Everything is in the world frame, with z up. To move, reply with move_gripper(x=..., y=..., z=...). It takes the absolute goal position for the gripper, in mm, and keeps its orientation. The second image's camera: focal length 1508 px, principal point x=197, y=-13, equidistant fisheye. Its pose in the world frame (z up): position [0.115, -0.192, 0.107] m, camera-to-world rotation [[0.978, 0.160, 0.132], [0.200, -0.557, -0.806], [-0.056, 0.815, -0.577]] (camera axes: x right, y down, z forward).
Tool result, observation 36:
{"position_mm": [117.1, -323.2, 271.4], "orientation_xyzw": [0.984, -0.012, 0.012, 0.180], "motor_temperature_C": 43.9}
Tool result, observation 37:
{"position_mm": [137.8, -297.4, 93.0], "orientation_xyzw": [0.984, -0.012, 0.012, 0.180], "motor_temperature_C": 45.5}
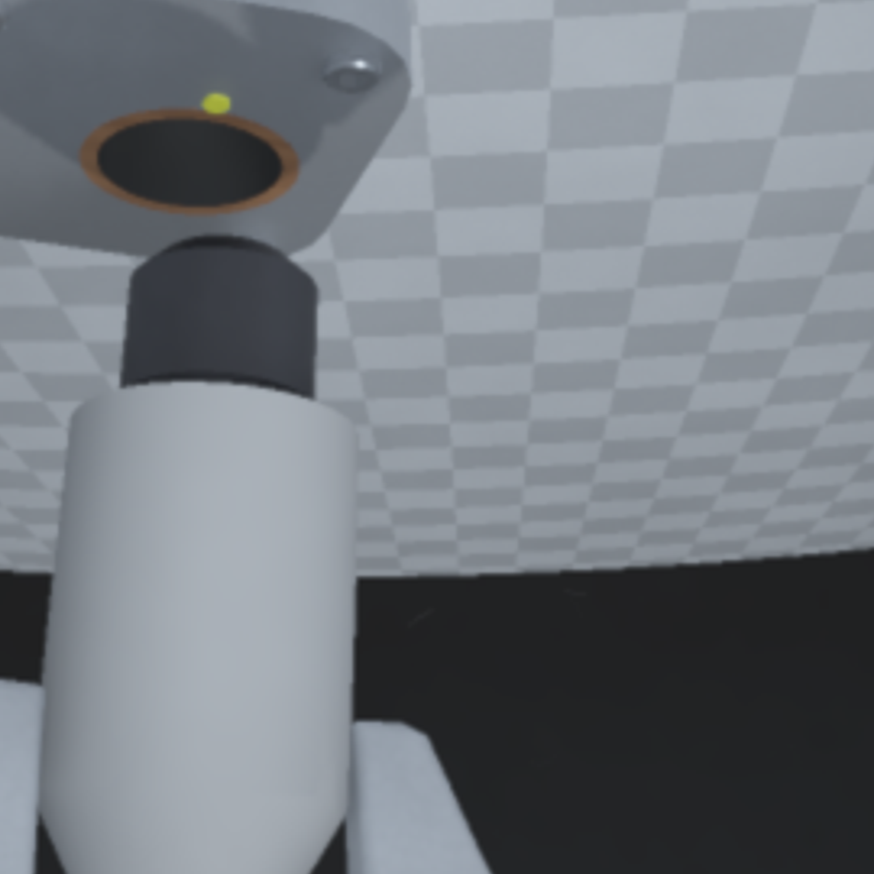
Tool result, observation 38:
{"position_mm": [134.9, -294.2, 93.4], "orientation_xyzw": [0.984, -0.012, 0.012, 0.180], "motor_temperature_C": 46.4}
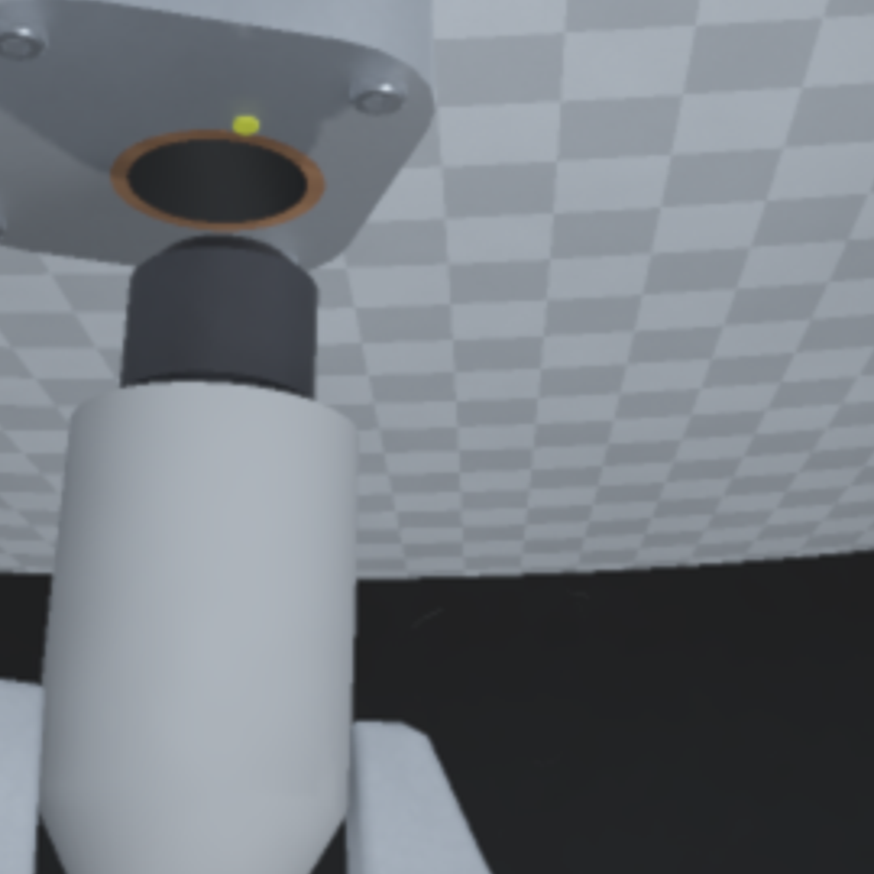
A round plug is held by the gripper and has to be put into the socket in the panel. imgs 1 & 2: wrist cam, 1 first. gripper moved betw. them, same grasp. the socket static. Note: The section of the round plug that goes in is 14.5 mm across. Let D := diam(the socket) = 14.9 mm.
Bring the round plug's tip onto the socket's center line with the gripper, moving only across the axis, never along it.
move_gripper(x=134.6, y=-298.1, z=93.4)
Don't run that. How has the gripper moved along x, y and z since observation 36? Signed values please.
[17.8, 29.0, -178.0]
